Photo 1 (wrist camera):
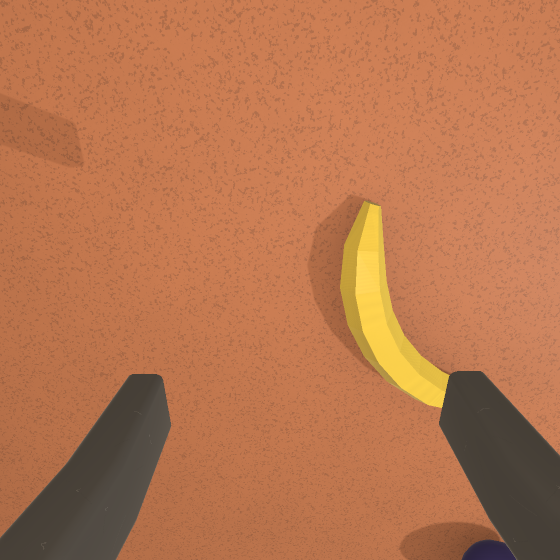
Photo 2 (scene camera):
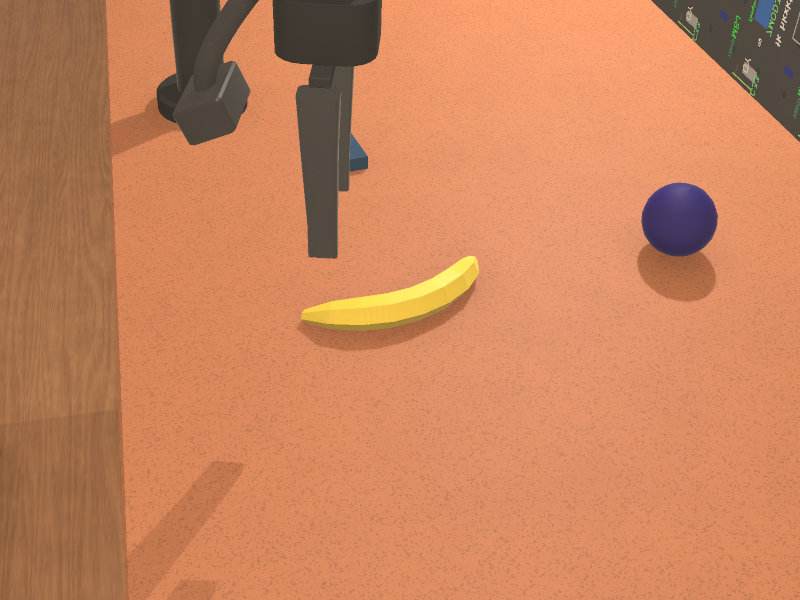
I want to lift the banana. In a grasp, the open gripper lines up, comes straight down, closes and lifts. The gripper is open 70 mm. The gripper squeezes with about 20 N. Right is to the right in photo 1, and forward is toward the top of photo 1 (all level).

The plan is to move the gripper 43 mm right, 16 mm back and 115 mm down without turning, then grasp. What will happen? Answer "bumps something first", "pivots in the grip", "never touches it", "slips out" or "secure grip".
secure grip

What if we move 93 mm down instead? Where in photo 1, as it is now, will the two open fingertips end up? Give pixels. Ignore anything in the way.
[222, 268] and [364, 266]

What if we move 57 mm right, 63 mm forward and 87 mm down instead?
[351, 128] and [524, 126]
